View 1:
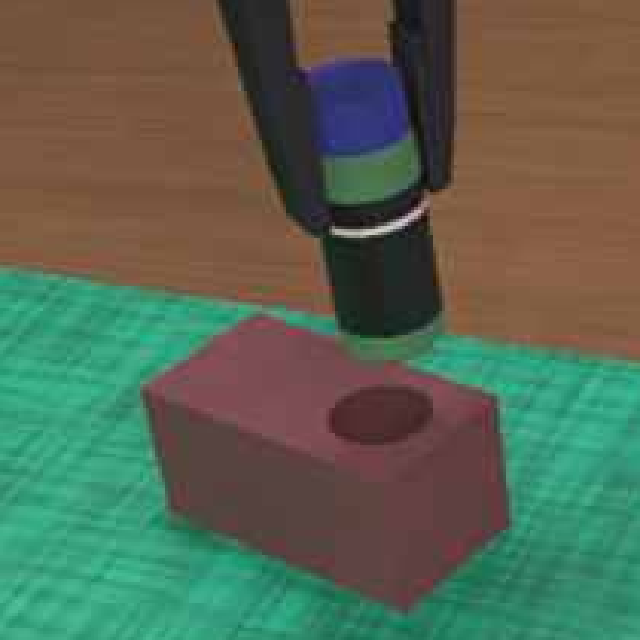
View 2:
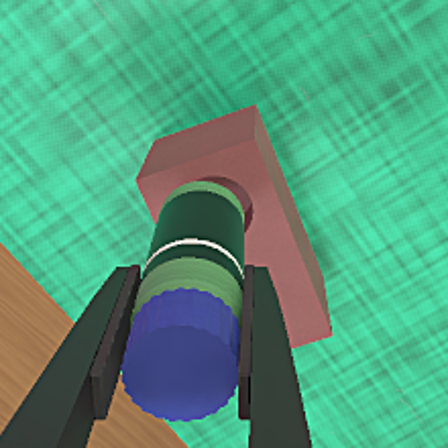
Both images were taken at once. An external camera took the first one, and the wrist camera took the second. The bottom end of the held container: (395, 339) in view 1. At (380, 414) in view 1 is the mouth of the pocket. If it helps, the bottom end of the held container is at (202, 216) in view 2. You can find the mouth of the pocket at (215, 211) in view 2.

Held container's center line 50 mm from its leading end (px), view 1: (358, 142)
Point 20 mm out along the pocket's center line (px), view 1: (369, 343)
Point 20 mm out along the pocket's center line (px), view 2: (210, 240)
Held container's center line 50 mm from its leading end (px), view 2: (187, 327)
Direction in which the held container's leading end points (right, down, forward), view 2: [-0.03, -0.31, 0.95]
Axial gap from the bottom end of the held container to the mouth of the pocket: 26.0 mm
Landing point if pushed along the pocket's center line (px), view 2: (209, 180)
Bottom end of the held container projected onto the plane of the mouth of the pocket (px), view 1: (408, 432)

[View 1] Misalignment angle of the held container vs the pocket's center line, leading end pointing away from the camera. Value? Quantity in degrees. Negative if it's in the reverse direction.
-1

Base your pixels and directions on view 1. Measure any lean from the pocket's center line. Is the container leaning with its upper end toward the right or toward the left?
Its upper end is leaning toward the left.

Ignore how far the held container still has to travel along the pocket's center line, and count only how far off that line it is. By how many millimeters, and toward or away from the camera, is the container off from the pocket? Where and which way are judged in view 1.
9.5 mm toward the camera.

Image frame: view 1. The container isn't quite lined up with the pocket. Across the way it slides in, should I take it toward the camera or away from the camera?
away

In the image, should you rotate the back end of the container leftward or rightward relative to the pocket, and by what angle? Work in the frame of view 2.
Leftward, 2°

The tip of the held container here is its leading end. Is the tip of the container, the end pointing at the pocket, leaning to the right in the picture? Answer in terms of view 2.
No
